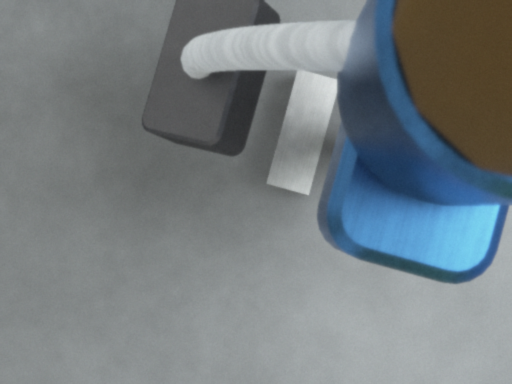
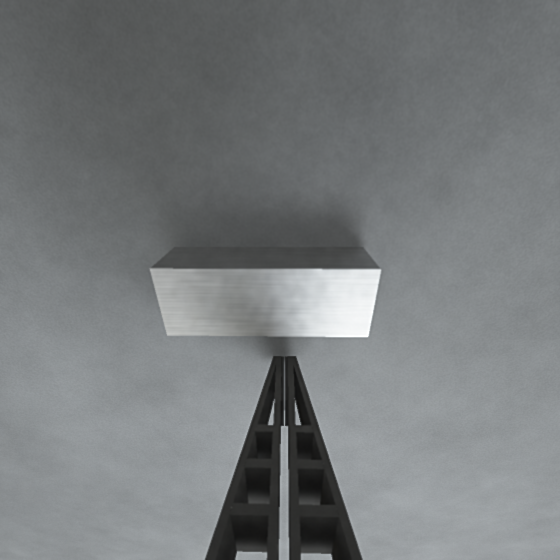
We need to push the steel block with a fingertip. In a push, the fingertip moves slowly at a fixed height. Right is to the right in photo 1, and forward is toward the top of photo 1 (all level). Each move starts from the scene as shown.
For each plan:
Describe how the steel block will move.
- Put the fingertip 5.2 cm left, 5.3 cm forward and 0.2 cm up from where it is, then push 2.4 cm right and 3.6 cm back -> It slides, and turns clockwise by about 35° (seen from above).
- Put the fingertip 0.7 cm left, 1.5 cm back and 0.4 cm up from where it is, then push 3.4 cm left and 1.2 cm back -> It slides, and turns clockwise by about 20° (seen from above).
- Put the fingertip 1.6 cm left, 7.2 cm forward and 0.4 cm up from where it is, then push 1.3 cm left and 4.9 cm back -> It slides along with almost no turn.
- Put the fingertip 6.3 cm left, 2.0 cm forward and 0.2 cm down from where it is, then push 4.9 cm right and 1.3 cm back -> It slides, and turns clockwise by about 50° (seen from above).
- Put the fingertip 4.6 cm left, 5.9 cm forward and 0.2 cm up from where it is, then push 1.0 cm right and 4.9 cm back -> It slides, and turns clockwise by about 25° (seen from above).
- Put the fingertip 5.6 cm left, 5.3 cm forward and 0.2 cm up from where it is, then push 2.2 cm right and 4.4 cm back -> It slides, and turns clockwise by about 20° (seen from above).
